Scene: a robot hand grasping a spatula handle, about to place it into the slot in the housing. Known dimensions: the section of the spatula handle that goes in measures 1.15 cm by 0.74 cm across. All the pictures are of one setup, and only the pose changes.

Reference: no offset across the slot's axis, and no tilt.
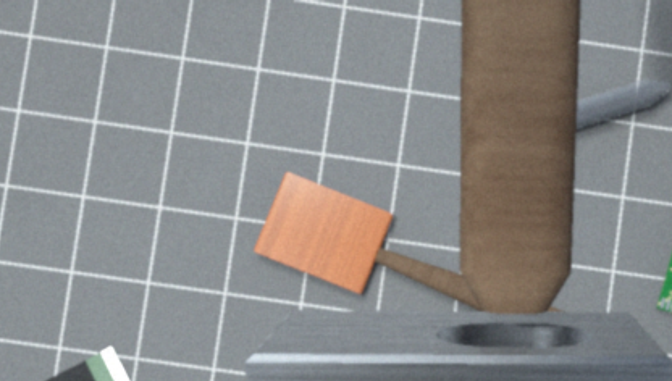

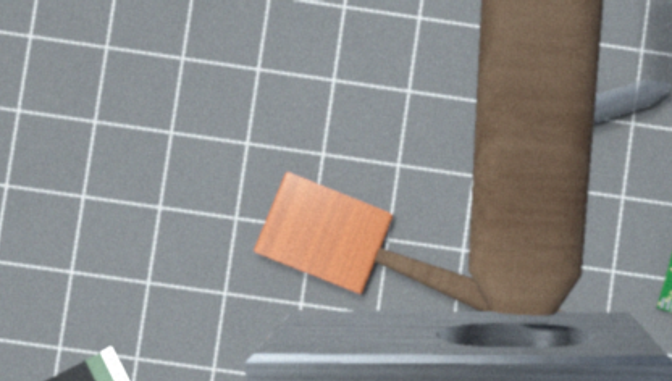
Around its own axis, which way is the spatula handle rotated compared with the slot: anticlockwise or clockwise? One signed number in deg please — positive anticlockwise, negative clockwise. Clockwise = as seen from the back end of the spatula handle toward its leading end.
+0.1

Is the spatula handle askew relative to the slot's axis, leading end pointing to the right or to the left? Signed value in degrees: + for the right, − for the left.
-2.3

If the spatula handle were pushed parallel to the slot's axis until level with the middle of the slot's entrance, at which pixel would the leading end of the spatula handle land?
(521, 339)

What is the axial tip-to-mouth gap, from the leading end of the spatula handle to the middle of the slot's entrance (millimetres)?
2.9 mm
